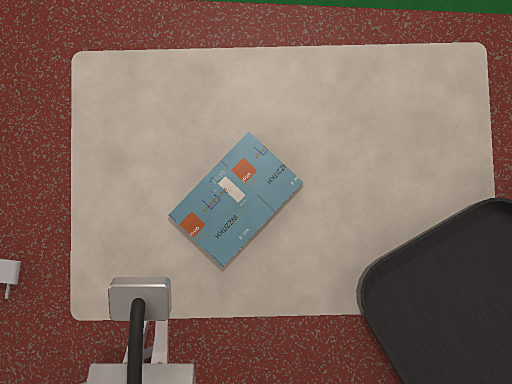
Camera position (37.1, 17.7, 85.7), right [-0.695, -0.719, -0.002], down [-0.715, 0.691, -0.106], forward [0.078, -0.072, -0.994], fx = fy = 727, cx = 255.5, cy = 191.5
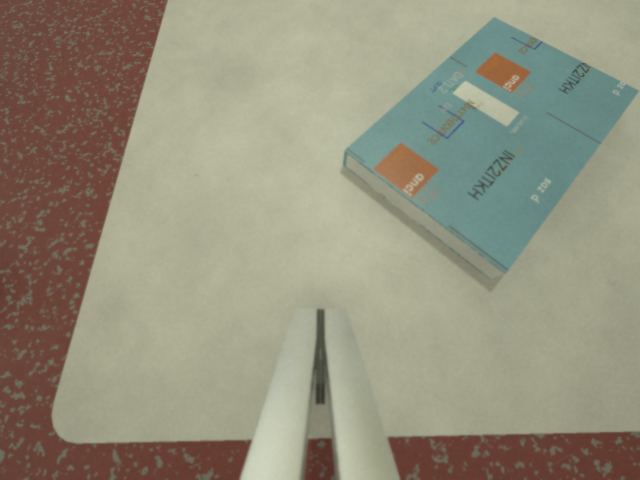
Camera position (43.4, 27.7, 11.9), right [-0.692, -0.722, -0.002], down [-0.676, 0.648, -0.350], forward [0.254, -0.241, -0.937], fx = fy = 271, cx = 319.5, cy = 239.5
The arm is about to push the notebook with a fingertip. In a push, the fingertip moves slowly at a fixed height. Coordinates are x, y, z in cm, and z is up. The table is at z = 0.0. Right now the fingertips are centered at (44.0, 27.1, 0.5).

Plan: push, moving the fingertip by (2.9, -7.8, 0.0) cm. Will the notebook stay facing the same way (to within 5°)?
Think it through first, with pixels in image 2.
The push goes from (320, 318) to (392, 164).
In image 2, it goes mostly up.
The center of mass is at (492, 127).
The push's line passes left of the center of mass.
Pushing up, left of the center of mass, turns it clockwise.
Answer: No.
